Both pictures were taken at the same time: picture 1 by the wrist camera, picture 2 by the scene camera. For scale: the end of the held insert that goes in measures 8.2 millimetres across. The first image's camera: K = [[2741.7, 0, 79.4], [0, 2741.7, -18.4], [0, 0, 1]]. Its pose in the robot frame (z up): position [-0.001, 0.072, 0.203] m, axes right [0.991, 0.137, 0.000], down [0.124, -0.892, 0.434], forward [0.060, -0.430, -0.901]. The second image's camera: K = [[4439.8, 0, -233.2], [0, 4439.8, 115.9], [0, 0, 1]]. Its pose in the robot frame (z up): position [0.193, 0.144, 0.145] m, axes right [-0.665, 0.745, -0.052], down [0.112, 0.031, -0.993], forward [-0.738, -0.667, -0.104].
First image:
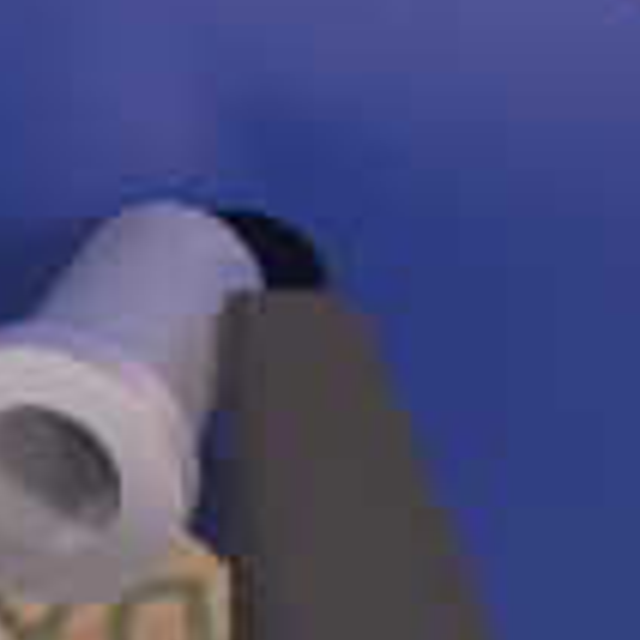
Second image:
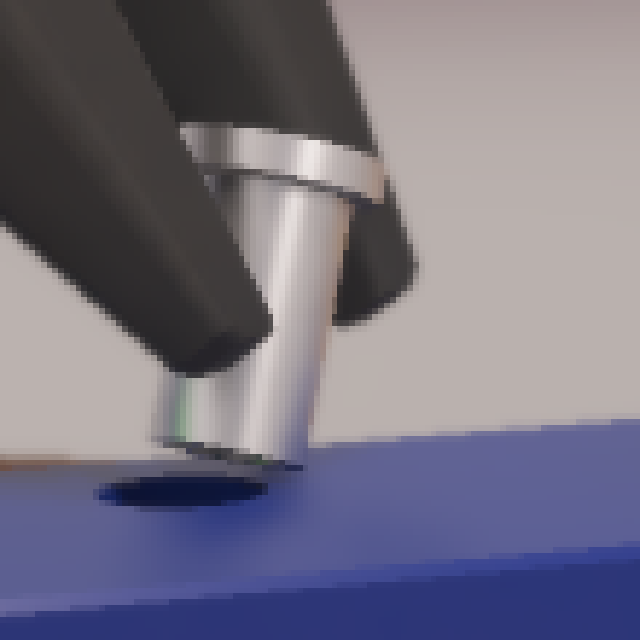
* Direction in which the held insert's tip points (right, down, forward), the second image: [-0.20, 0.97, -0.14]

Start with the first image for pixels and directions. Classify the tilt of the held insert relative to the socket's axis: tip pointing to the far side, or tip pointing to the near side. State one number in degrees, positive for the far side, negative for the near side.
6

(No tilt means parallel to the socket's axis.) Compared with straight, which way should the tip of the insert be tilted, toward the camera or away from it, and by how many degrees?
Toward the camera, 6°
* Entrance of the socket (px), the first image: [229, 297]
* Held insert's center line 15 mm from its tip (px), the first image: [52, 464]

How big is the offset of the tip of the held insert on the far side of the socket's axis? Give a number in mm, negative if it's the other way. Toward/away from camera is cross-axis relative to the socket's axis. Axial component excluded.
-2

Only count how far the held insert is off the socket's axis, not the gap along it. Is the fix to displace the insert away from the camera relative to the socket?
Yes
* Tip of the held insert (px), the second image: [225, 454]
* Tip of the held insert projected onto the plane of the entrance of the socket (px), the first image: [172, 270]
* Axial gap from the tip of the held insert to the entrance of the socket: 2 mm

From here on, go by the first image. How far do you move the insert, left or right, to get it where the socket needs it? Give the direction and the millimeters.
2 mm right
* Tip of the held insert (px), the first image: [173, 289]
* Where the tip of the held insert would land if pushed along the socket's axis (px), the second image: [227, 483]
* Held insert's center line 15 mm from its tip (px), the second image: [278, 170]
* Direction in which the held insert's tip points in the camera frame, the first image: [0.33, -0.34, 0.88]
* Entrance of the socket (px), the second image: [180, 491]

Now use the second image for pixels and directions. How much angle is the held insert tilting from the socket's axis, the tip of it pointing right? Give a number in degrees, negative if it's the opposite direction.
-13

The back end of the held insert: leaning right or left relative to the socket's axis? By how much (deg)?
Right, 13 degrees

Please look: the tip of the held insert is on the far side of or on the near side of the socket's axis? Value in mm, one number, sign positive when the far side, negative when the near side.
2
